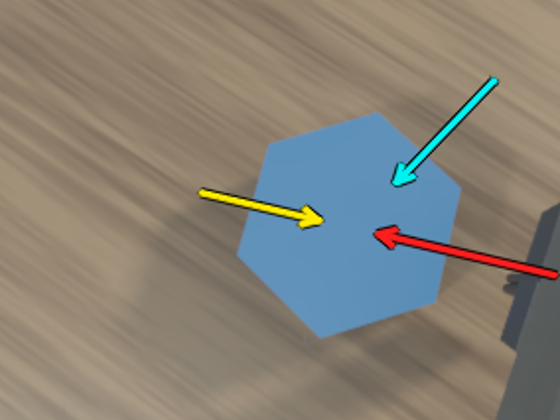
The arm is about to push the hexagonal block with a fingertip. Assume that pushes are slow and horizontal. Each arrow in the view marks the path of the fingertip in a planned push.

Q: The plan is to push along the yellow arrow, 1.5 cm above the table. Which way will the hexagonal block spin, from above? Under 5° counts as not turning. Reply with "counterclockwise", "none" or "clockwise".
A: none
